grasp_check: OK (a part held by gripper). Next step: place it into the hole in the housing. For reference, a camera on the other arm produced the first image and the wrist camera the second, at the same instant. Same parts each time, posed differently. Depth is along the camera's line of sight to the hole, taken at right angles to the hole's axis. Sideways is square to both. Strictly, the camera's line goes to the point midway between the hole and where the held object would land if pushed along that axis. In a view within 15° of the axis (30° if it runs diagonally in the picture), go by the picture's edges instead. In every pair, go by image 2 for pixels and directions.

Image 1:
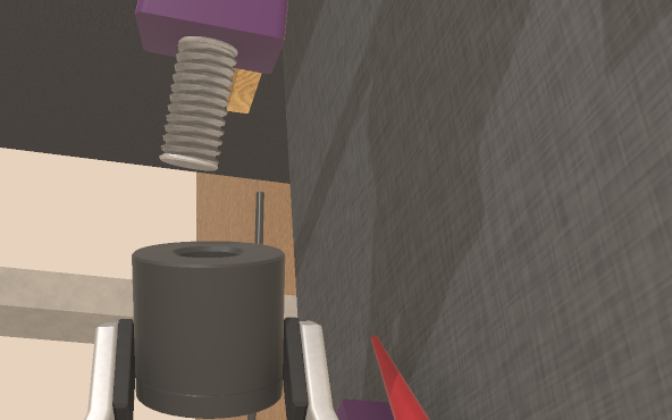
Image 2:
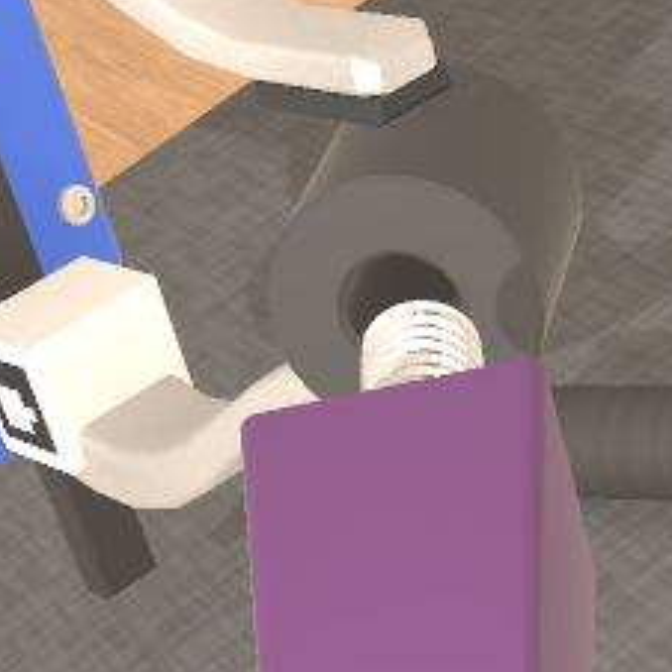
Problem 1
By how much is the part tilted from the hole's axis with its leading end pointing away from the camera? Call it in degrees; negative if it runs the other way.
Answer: -3.3
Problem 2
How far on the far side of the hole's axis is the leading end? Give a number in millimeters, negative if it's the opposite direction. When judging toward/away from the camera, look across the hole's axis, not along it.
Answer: -5.5
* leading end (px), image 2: (422, 349)
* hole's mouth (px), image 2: (403, 314)
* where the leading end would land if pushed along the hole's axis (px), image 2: (452, 273)

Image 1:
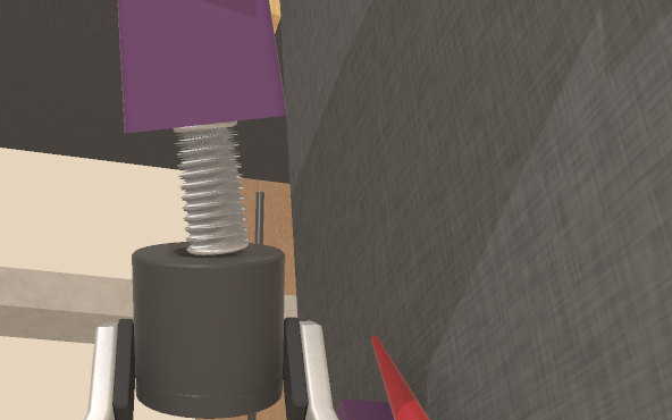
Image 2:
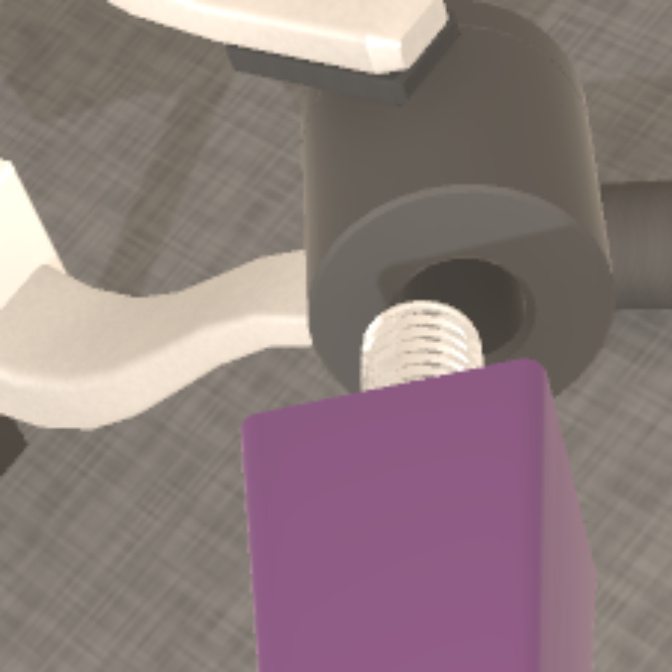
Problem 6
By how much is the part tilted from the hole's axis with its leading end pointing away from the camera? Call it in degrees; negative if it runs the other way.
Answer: 5.7
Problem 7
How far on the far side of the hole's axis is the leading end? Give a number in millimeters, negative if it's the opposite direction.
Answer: 2.1
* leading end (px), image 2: (422, 349)
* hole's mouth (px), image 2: (462, 316)
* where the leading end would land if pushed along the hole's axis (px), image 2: (421, 340)

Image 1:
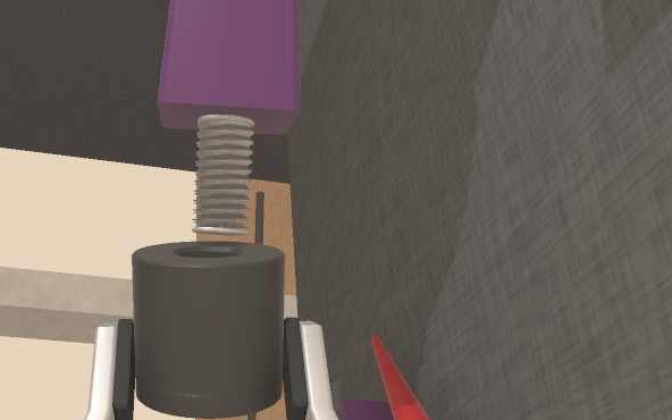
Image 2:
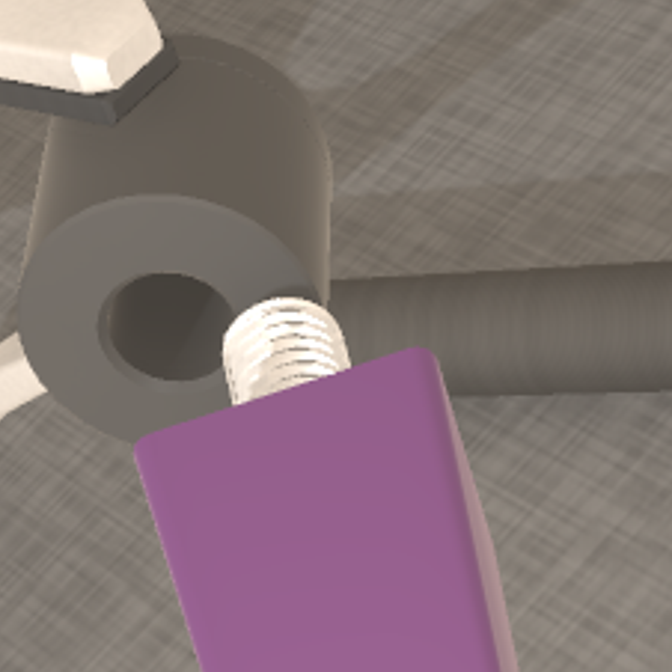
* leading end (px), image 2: (282, 346)
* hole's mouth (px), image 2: (172, 334)
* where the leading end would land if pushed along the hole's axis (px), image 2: (282, 333)

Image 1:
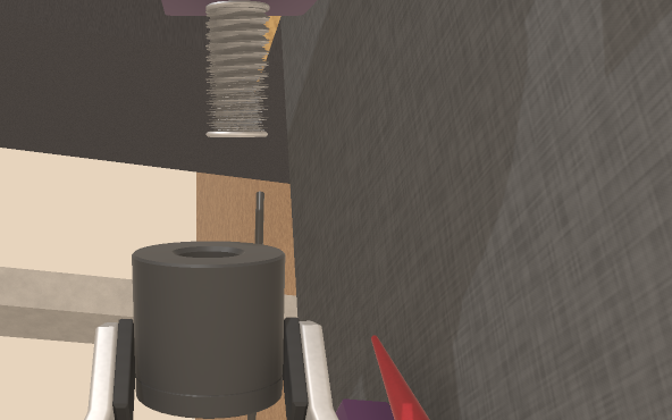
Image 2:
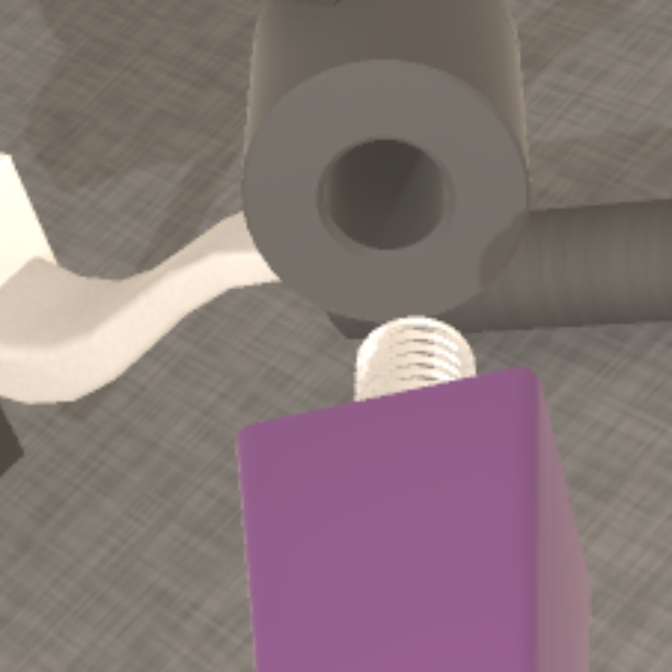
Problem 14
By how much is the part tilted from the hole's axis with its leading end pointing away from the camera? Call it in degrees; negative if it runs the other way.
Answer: 0.0
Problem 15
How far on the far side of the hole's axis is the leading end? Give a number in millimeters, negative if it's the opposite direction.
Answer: 4.1
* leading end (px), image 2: (415, 365)
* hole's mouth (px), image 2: (386, 200)
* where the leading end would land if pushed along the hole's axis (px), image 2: (413, 243)
